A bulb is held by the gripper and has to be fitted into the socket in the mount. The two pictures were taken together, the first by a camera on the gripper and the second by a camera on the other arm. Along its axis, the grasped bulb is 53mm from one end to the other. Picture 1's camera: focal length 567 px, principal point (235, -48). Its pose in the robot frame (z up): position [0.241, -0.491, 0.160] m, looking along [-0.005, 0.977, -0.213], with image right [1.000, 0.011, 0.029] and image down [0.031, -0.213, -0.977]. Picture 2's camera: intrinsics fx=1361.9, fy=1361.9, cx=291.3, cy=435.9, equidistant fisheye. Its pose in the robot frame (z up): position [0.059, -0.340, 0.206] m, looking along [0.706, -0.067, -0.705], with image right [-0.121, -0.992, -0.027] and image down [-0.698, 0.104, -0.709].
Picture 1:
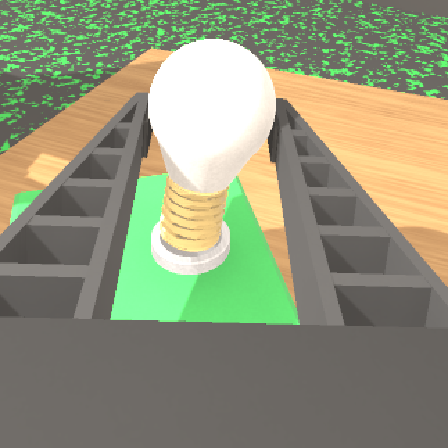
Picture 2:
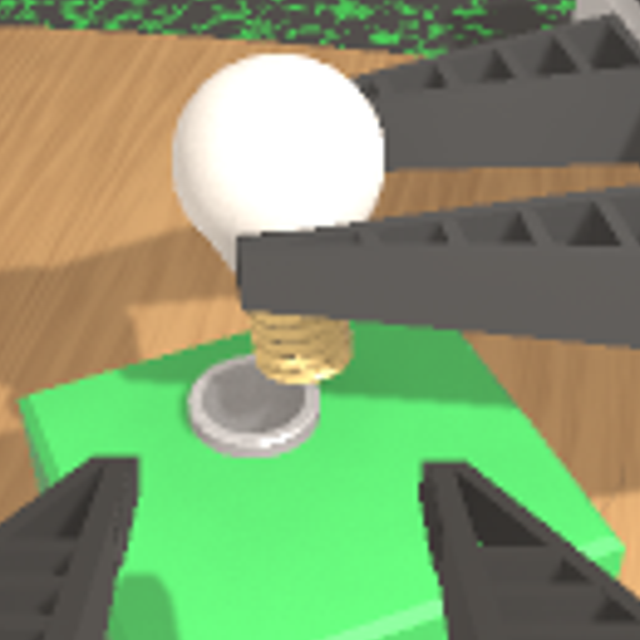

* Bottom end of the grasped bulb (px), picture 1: (189, 232)
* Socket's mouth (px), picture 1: (191, 233)
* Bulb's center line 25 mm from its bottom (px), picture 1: (204, 146)
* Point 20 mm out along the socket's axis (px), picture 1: (191, 171)
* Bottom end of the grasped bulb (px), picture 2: (304, 357)
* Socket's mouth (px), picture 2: (253, 397)
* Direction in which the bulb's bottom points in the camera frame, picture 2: [0.12, 0.79, 0.60]
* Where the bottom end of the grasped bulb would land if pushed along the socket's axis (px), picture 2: (305, 391)
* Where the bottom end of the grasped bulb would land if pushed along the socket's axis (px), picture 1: (188, 256)

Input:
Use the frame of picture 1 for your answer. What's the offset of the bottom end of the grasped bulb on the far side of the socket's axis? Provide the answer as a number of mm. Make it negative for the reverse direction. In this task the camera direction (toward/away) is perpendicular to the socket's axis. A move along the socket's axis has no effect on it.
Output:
-9.0

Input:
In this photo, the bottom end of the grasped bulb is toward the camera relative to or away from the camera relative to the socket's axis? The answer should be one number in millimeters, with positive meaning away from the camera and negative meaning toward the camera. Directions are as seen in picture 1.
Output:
-9.0

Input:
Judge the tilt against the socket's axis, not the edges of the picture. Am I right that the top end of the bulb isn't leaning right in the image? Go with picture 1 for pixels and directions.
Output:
No

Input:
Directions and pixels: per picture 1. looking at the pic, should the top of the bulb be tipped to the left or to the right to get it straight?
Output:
left

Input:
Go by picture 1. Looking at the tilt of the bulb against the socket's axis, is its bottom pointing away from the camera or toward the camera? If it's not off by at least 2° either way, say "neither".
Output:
Toward

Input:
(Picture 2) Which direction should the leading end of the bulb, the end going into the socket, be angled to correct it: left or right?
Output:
left
